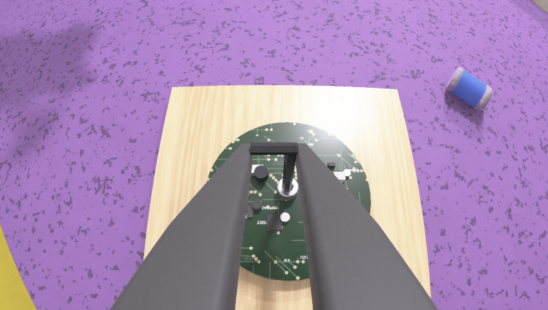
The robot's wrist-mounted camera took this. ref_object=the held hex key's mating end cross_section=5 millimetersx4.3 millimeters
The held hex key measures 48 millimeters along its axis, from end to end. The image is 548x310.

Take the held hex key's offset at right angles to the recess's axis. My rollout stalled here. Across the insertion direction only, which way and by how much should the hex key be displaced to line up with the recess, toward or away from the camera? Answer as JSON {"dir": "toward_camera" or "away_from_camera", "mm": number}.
{"dir": "away_from_camera", "mm": 2}
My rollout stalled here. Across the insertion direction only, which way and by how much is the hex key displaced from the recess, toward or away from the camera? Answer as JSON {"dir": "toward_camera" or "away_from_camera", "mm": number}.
{"dir": "toward_camera", "mm": 2}
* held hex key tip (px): (286, 188)
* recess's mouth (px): (288, 186)
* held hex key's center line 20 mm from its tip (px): (288, 173)
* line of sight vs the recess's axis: 20.5 degrees
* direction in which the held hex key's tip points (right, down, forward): [0.00, 0.44, 0.90]
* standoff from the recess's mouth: 1 mm
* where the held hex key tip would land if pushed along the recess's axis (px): (286, 189)
